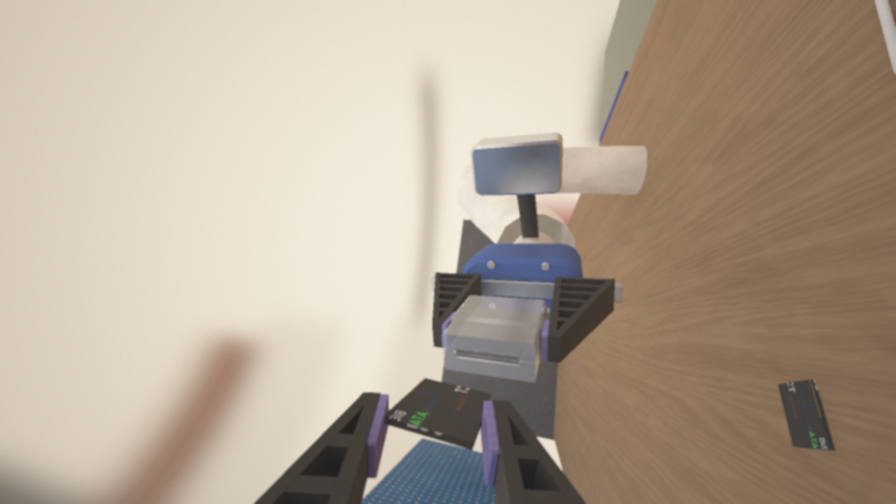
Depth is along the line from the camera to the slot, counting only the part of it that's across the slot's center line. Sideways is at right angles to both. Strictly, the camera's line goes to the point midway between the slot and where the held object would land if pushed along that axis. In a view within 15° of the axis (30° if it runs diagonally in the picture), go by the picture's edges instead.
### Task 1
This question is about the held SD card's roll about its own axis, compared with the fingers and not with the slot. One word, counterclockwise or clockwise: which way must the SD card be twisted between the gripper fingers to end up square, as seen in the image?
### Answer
counterclockwise
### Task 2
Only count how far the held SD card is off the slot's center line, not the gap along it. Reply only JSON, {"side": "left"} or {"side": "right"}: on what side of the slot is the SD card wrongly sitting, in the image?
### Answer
{"side": "left"}
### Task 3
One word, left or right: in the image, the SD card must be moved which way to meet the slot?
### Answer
right
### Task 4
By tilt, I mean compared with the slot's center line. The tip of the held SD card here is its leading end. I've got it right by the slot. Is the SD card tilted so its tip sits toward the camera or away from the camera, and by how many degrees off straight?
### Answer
Tip away from the camera, 17°
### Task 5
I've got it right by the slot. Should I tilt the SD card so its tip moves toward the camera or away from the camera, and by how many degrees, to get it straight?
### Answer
Tip toward the camera, 17°
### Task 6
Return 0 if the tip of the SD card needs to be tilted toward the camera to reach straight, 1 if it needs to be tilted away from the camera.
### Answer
0
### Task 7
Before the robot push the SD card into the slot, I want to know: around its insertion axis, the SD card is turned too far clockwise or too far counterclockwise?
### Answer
Too far clockwise
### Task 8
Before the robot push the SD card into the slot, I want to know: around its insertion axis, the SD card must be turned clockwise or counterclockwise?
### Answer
Counterclockwise
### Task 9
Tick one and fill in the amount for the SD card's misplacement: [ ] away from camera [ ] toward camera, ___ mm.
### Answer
Away from camera, 2 mm
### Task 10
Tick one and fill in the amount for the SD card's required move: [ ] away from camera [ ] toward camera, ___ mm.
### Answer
Toward camera, 2 mm
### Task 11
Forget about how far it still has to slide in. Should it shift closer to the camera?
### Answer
Yes
